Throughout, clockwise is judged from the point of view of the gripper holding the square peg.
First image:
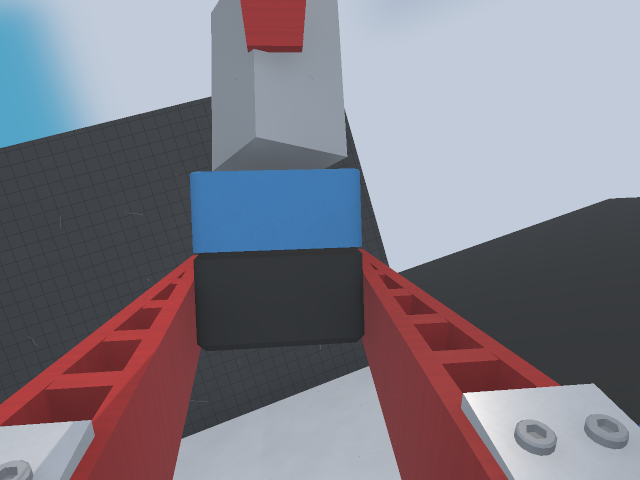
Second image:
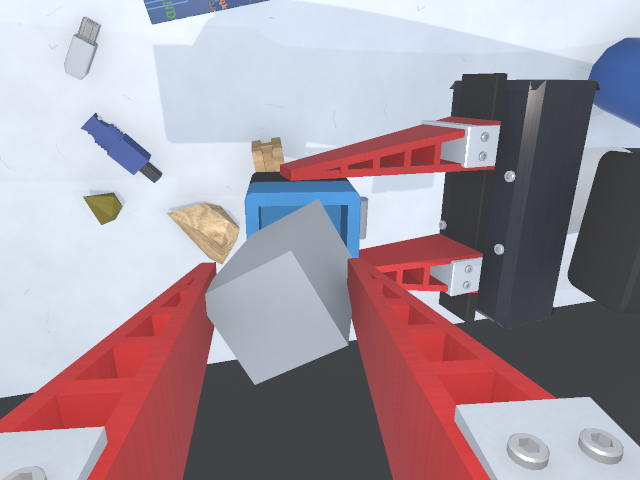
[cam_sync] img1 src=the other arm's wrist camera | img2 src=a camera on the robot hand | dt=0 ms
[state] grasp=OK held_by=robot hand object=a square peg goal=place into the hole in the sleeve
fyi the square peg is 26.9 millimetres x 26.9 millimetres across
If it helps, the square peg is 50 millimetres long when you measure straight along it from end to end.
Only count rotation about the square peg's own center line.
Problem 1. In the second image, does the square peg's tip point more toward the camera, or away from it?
away
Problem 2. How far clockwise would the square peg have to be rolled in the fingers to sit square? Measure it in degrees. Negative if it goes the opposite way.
30
